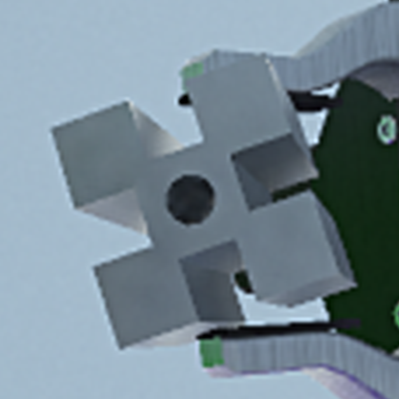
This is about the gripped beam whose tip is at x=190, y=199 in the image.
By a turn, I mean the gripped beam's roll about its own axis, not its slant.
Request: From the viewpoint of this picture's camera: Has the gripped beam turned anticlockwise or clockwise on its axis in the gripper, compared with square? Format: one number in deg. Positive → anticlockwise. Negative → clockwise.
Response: 14

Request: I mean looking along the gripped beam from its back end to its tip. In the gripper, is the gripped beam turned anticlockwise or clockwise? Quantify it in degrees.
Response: clockwise, 14°

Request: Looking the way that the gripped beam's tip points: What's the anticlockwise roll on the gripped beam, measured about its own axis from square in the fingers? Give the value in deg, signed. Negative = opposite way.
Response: -14
